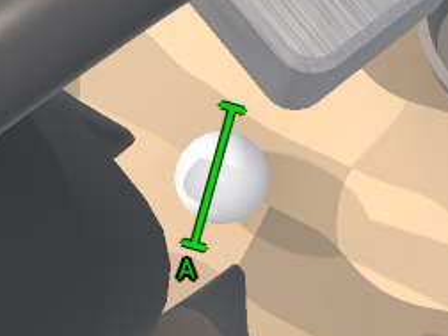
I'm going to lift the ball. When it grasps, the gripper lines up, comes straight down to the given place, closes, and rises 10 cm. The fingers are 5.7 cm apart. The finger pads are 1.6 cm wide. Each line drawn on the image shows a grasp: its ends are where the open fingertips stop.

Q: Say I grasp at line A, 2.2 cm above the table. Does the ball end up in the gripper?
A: Yes
